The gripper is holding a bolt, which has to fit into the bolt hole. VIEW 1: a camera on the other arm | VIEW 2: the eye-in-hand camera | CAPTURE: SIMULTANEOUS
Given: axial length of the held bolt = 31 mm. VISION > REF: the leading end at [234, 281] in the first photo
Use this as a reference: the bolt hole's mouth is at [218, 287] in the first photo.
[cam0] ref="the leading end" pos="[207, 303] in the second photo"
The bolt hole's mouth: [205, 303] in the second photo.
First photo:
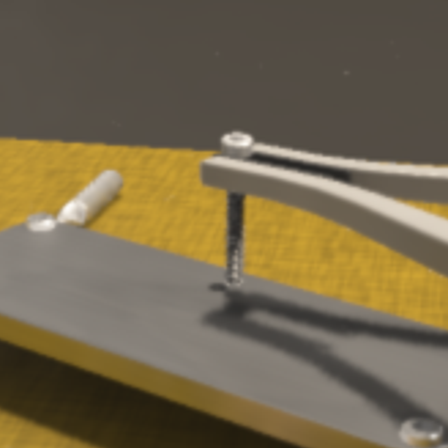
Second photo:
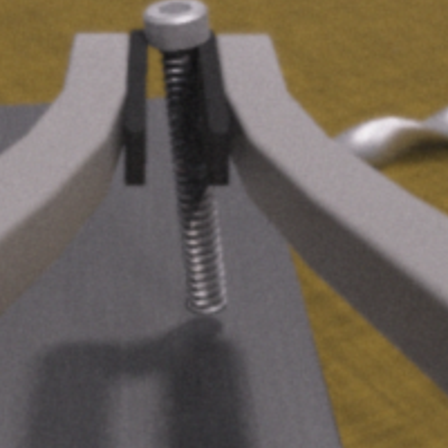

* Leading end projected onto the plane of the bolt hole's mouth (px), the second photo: [208, 324]
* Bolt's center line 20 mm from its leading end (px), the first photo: [235, 191]
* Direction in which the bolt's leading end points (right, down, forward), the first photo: [0.01, 0.89, 0.46]
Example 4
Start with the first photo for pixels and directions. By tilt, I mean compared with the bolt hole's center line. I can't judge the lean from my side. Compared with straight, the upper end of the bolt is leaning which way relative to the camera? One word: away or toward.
toward
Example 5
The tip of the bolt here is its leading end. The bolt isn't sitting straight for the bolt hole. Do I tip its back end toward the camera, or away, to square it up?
Away
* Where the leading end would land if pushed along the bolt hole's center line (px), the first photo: [233, 291]
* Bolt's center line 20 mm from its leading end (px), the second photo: [186, 118]
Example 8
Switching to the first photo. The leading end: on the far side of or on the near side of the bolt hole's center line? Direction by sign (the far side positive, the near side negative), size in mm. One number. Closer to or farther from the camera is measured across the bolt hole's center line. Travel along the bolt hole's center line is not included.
-2.3
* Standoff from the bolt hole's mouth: 2.3 mm
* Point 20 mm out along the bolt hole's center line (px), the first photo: [220, 196]
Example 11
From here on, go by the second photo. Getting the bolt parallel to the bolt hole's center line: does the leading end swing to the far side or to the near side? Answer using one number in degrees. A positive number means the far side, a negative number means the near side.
-3
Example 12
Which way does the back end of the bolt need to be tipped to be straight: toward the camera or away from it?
The back end needs to be tipped away from the camera.
